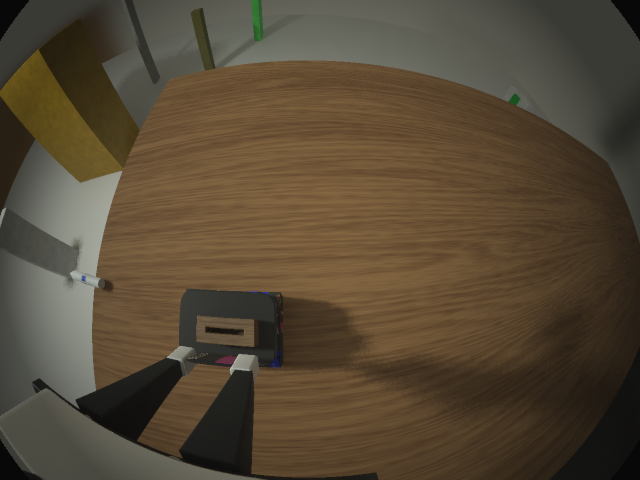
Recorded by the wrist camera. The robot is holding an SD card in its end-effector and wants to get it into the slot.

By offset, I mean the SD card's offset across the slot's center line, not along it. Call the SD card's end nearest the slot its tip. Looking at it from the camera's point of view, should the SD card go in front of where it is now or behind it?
front
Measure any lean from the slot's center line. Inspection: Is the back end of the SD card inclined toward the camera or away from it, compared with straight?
The back end is inclined 5° toward the camera.
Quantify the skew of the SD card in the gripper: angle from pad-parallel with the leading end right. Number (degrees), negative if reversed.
-7
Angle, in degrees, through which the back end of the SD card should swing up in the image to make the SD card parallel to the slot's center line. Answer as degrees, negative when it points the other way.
1
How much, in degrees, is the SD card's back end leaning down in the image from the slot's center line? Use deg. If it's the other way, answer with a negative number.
1
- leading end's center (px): (223, 355)
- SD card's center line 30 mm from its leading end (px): (209, 362)
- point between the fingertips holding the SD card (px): (217, 359)
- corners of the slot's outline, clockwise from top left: (205, 326), (243, 329), (243, 335), (205, 332)
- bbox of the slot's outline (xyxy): [205, 326, 243, 335]
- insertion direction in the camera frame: [-0.07, 0.36, 0.93]
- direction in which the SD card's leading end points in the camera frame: [-0.16, 0.36, 0.92]
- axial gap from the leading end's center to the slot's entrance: 1.2 mm
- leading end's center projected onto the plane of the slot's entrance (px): (224, 355)
